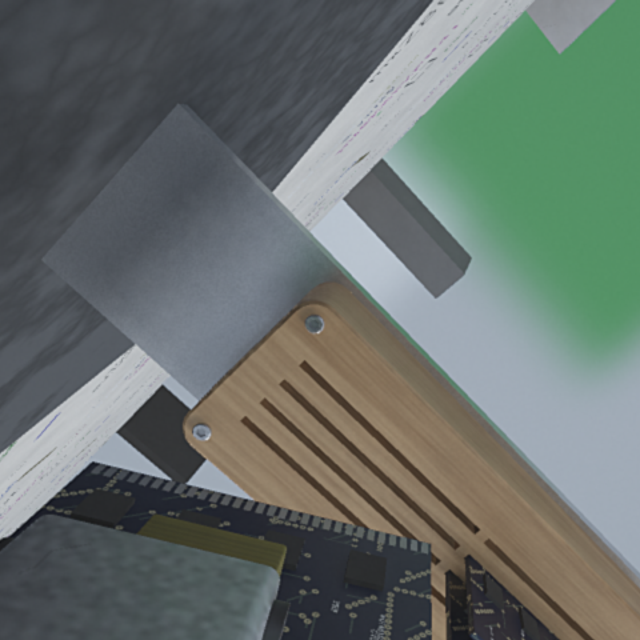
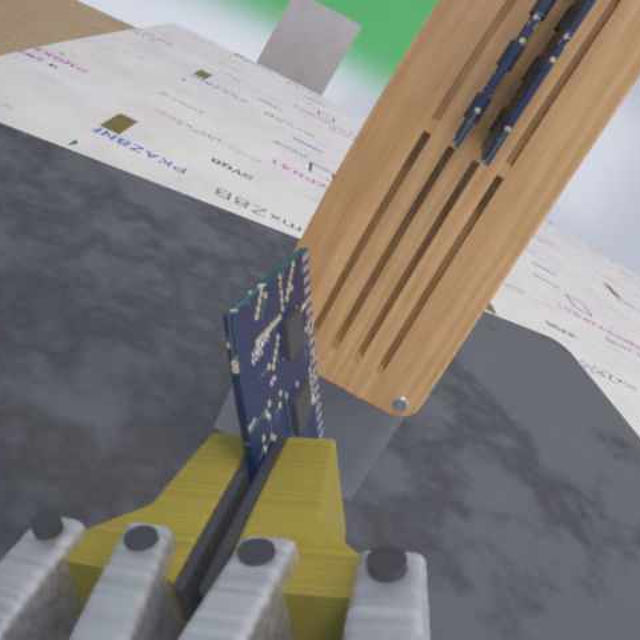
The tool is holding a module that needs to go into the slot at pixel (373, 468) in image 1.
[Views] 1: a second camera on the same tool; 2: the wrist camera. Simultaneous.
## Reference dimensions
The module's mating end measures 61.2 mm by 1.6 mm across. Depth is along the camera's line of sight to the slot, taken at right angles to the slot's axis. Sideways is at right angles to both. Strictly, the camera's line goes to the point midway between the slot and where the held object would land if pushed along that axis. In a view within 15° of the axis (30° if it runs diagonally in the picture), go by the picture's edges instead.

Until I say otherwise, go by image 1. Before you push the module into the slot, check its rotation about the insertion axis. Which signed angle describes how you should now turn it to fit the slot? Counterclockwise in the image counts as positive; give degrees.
-31°
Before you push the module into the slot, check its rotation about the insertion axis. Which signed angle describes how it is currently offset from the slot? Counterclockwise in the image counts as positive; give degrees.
+31°
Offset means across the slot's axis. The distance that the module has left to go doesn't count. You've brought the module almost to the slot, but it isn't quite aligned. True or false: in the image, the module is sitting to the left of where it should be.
True
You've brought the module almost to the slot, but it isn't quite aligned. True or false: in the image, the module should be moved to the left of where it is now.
False
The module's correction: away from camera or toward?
Away from the camera.
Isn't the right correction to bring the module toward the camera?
No
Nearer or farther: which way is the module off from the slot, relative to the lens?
Nearer
